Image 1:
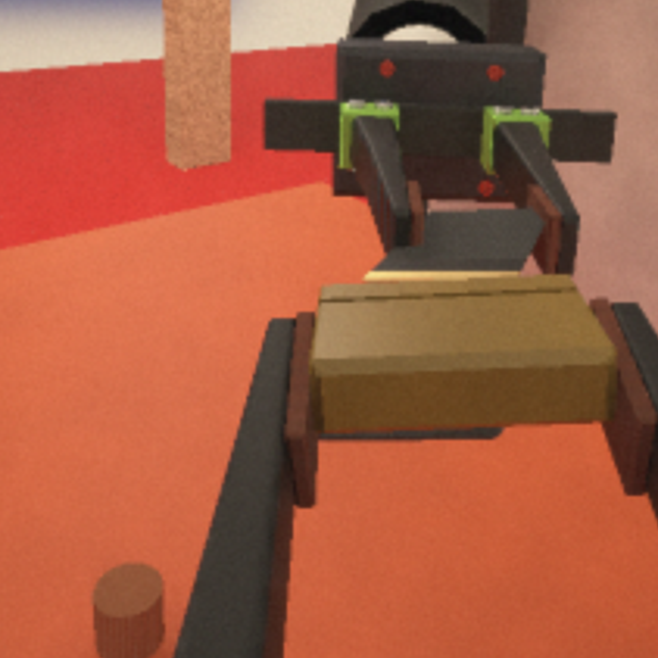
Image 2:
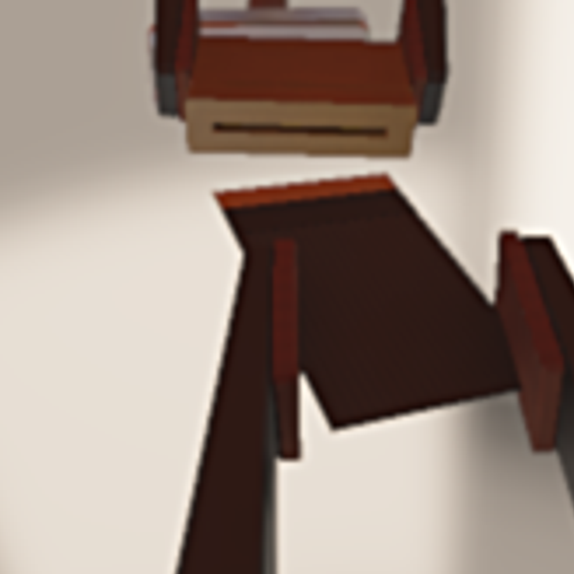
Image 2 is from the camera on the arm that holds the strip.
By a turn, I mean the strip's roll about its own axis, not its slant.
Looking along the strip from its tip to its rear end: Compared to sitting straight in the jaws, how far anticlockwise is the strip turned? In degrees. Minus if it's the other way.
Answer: 11
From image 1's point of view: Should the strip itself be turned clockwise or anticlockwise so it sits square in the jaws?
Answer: clockwise
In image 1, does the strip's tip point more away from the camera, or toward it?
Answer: toward
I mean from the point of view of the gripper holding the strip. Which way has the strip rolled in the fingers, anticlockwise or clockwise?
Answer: clockwise
